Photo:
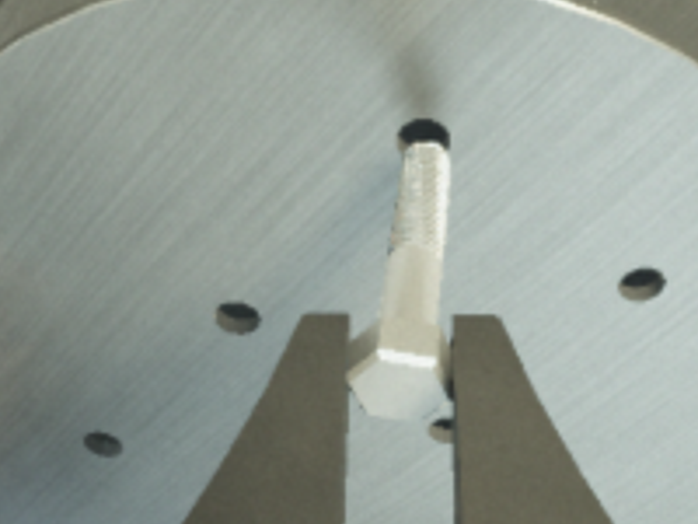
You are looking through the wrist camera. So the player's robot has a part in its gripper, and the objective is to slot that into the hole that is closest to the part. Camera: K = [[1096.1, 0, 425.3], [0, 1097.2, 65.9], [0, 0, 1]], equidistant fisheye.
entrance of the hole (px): (423, 140)
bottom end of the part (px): (426, 161)
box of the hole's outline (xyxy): [395, 118, 450, 162]
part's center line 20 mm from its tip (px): (412, 277)
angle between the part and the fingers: 5°
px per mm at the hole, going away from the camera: 6.5
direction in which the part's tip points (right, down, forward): [0.07, -0.53, 0.85]
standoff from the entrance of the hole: 6 mm
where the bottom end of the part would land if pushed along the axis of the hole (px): (425, 132)
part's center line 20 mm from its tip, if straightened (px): (428, 279)
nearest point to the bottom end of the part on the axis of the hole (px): (423, 169)
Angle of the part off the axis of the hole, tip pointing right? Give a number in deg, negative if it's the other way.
5
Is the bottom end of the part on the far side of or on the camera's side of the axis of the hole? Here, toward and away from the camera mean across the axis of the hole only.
camera's side
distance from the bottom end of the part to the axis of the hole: 1 mm
